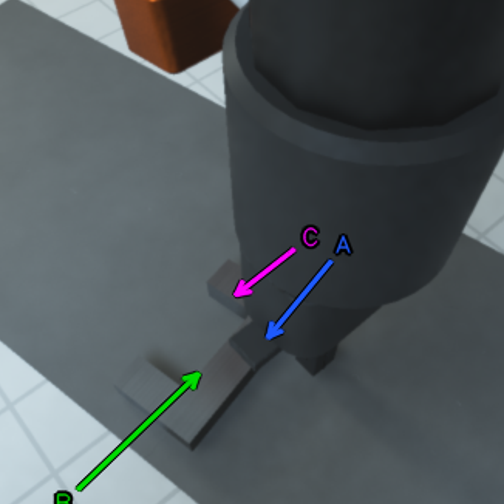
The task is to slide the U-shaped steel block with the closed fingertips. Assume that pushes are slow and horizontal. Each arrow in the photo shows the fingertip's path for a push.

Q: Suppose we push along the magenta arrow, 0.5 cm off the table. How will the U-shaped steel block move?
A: It slides, and turns counterclockwise by about 5° (seen from above).
